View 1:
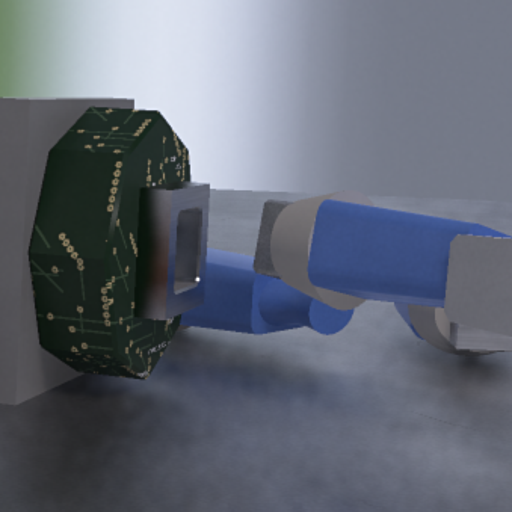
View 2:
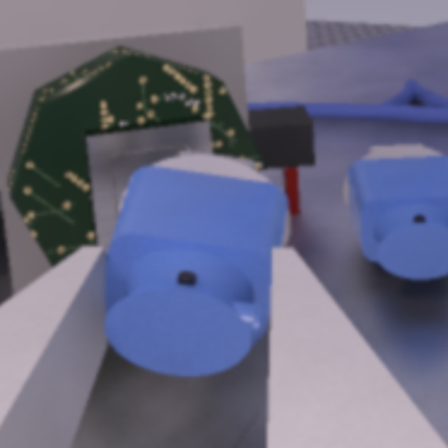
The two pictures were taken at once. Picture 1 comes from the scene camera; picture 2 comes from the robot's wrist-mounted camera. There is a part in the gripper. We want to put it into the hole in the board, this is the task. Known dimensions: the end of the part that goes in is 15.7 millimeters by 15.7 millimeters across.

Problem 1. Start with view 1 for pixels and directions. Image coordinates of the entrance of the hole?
(188, 249)
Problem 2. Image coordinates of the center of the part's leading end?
(277, 240)
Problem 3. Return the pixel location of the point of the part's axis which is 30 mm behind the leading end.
(403, 257)
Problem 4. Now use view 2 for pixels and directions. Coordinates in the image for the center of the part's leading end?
(211, 191)
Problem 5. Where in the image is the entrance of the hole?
(154, 187)
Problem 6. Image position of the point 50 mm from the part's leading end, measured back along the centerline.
(187, 291)
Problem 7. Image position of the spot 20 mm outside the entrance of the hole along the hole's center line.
(174, 214)
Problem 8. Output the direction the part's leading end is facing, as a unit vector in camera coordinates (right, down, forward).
[-0.01, -0.20, 0.98]
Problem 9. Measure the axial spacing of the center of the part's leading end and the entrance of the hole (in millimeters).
16.8 mm
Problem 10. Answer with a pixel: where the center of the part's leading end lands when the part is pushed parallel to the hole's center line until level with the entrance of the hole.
(192, 171)
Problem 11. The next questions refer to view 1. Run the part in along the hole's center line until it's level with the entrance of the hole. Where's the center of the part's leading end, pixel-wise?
(201, 234)
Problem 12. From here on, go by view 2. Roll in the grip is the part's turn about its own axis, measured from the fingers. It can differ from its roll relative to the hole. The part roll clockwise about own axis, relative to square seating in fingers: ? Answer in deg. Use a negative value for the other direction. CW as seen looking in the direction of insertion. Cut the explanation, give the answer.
8
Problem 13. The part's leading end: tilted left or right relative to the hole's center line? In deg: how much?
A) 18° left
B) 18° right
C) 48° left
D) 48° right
B
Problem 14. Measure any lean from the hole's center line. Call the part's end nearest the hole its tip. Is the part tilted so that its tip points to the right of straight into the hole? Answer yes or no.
yes
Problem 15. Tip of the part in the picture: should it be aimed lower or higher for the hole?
lower
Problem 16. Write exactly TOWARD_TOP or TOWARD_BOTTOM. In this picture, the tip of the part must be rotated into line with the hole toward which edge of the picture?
TOWARD_BOTTOM
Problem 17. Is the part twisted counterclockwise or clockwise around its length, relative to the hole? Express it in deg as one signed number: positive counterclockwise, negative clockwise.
-12
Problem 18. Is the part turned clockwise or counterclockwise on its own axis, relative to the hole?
clockwise
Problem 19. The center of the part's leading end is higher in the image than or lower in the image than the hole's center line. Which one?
higher
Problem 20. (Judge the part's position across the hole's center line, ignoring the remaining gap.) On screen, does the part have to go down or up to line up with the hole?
Down
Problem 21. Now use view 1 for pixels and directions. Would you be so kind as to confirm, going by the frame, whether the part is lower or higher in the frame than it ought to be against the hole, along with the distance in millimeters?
Higher, 3.5 mm
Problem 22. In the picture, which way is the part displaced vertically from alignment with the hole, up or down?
Up
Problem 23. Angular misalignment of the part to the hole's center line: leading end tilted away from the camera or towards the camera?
away
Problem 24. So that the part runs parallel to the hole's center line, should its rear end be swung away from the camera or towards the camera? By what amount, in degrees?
away, 18°
